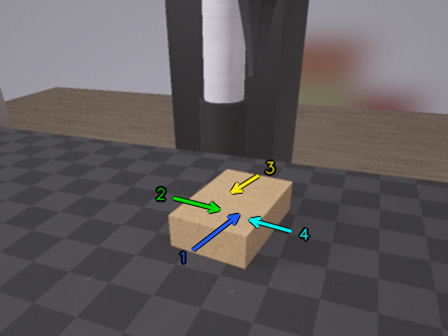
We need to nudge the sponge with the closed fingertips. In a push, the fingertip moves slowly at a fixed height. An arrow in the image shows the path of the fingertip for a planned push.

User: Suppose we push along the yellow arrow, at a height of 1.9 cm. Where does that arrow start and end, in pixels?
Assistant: From [257, 175] to [232, 191]

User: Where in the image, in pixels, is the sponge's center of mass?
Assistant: [234, 212]

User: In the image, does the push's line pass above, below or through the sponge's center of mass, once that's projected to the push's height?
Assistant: Above it

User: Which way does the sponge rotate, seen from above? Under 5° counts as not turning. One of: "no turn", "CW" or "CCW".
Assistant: CCW
